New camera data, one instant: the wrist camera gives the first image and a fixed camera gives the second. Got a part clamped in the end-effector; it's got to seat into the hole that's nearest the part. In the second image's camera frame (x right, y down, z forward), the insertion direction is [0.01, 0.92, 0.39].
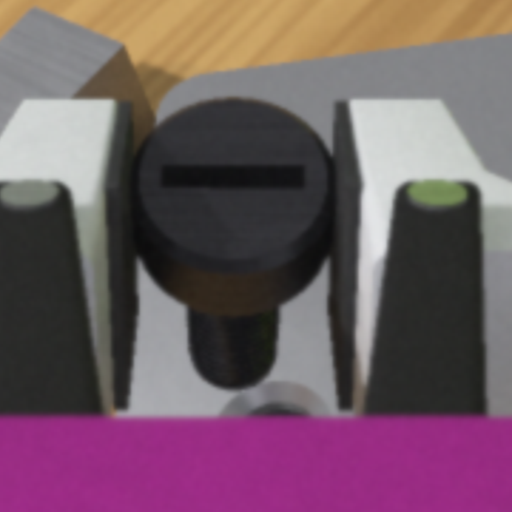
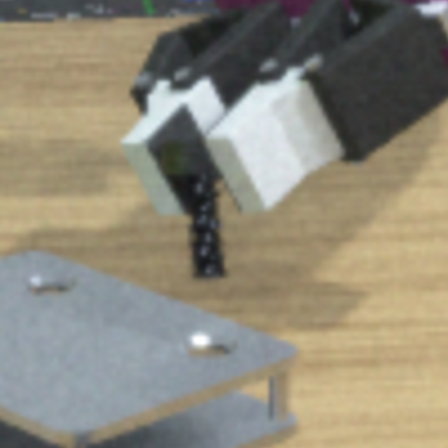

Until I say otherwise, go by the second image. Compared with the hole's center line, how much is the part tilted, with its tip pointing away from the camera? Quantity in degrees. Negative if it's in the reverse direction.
-17
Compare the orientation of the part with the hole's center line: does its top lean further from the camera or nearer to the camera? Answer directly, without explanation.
Further
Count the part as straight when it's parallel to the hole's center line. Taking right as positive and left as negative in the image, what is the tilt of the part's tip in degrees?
4°
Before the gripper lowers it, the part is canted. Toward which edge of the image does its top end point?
Left
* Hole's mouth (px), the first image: (271, 434)
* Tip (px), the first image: (233, 351)
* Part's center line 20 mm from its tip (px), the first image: (233, 264)
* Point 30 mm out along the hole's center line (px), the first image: (205, 286)
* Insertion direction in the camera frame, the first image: [0.25, 0.63, 0.73]
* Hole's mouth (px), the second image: (209, 346)
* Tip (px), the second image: (209, 278)
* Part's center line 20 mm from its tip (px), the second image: (202, 200)
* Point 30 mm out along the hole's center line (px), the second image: (207, 235)
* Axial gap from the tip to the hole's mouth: 18.4 mm
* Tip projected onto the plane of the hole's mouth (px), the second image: (210, 345)
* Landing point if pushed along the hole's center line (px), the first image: (271, 437)
